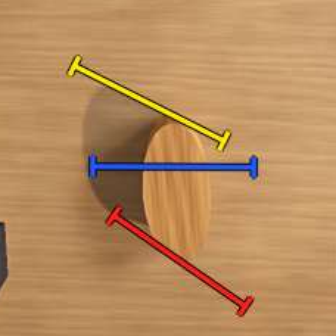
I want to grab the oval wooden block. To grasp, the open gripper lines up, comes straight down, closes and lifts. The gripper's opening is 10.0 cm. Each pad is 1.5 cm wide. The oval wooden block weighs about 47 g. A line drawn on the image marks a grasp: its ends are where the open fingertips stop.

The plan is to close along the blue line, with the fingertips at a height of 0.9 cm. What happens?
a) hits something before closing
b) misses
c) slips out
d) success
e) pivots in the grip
d
